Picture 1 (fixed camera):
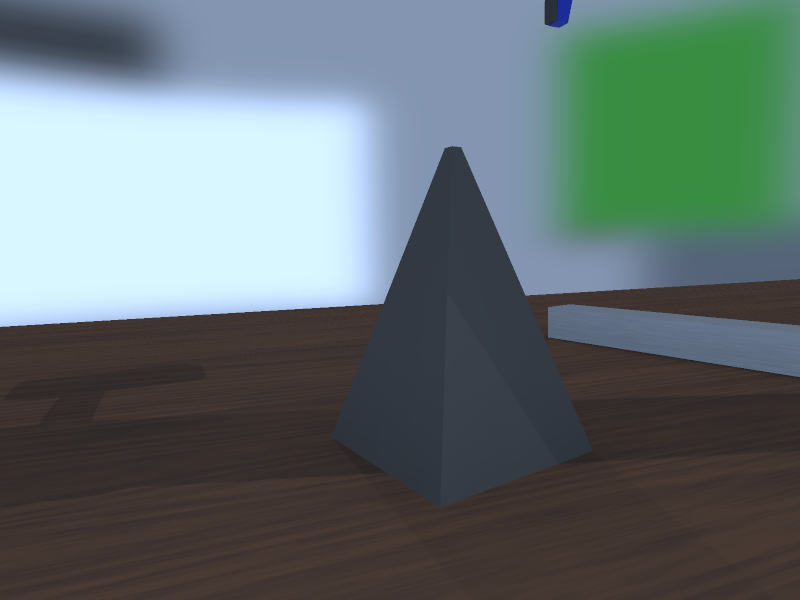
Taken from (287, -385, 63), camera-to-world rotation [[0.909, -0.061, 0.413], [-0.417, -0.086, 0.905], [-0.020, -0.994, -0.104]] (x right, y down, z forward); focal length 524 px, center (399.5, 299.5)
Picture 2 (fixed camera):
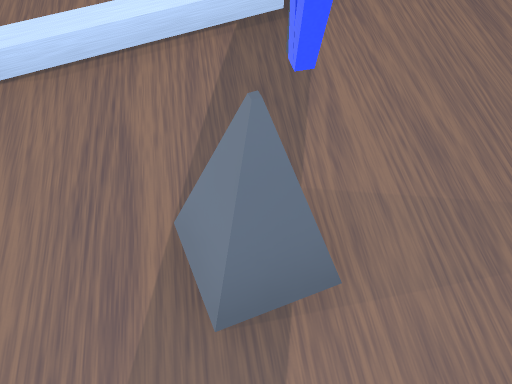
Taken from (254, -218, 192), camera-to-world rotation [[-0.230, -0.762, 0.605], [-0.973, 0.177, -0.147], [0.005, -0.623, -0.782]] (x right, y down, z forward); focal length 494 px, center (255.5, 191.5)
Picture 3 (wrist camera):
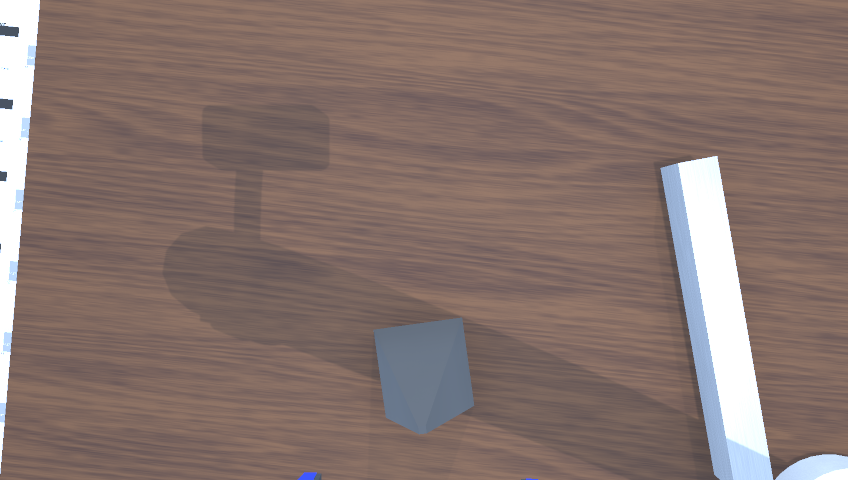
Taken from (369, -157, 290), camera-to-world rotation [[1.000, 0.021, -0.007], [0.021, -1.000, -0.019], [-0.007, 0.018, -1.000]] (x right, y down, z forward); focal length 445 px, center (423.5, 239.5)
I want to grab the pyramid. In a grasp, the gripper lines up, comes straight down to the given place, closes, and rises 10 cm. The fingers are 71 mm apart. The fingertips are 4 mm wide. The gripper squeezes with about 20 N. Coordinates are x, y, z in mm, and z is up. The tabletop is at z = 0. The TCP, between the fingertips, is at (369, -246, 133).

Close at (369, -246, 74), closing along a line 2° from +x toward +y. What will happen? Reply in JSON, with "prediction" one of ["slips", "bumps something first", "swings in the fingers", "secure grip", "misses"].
{"prediction": "secure grip"}
